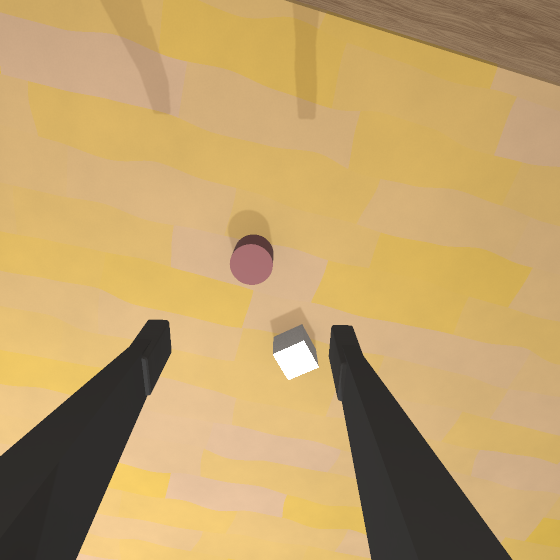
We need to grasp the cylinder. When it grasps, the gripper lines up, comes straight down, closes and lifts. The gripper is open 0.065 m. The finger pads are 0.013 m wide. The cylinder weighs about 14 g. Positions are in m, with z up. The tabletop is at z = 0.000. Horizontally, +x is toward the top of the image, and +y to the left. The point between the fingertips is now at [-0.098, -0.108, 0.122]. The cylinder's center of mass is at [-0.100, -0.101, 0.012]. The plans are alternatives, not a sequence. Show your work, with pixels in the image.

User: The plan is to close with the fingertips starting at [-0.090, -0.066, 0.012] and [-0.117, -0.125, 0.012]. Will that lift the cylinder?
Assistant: Open fingertips: [199, 244] and [287, 281]
Their height above the table: 0.012 m
Way in: clear.
The fingers overlap it by 0.012 m from their tips.
Width at the pads: 0.027 m
Once gripped, the pads press on it head-on.
Weight: about 14 g
Center of mass: [252, 259], 0.005 m horizontally from the middle of where it's gripped
The pads can hold that.
Answer: Yes

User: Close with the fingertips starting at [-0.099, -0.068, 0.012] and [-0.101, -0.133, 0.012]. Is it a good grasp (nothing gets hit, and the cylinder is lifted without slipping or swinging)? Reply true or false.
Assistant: Open fingertips: [203, 257] and [298, 260]
Their height above the table: 0.012 m
Way in: clear.
The fingers overlap it by 0.013 m from their tips.
Width at the pads: 0.027 m
Once gripped, the pads press on it head-on.
Weight: about 14 g
Center of mass: [252, 259], 0.000 m horizontally from the middle of where it's gripped
The pads can hold that.
Answer: true

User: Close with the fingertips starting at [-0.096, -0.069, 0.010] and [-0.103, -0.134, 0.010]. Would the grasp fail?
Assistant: Open fingertips: [205, 252] and [300, 261]
Their height above the table: 0.010 m
Way in: clear.
The fingers overlap it by 0.014 m from their tips.
Width at the pads: 0.027 m
Once gripped, the pads press on it head-on.
Weight: about 14 g
Center of mass: [252, 259], 0.000 m horizontally from the middle of where it's gripped
The pads can hold that.
Answer: No

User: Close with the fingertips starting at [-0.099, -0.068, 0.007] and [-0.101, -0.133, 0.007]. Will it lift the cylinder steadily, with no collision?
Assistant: Open fingertips: [204, 255] and [298, 258]
Their height above the table: 0.007 m
Way in: clear.
The fingers overlap it by 0.018 m from their tips.
Width at the pads: 0.027 m
Once gripped, the pads press on it head-on.
Weight: about 14 g
Center of mass: [252, 259], 0.000 m horizontally from the middle of where it's gripped
The pads can hold that.
Answer: Yes.

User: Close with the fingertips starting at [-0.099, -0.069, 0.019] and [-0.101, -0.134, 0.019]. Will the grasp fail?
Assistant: Open fingertips: [203, 260] and [301, 263]
Their height above the table: 0.019 m
Way in: clear.
The fingers overlap it by 0.006 m from their tips.
Width at the pads: 0.027 m
Once gripped, the pads press on it head-on.
Weight: about 14 g
Center of mass: [252, 259], 0.000 m horizontally from the middle of where it's gripped
The pads can hold that.
Answer: No.

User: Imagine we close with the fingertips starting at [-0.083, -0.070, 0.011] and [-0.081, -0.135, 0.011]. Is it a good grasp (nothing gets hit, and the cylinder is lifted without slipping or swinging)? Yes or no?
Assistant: Open fingertips: [205, 234] and [303, 231]
Their height above the table: 0.011 m
Way in: clear.
The fingers overlap it by 0.013 m from their tips.
They only catch its edge, so the first finger pushes it aside.
Answer: No

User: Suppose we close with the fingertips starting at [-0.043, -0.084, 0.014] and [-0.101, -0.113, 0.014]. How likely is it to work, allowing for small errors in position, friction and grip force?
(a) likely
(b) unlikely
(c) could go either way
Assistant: Open fingertips: [221, 171] and [269, 260]
Their height above the table: 0.014 m
Way in: a finger hits the cylinder at [259, 271].
Answer: b

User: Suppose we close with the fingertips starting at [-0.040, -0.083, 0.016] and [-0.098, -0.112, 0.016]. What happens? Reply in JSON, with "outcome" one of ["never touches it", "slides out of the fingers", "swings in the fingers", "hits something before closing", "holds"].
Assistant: Open fingertips: [219, 166] and [267, 257]
Their height above the table: 0.016 m
Way in: a finger hits the cylinder at [258, 266].
Answer: {"outcome": "hits something before closing"}
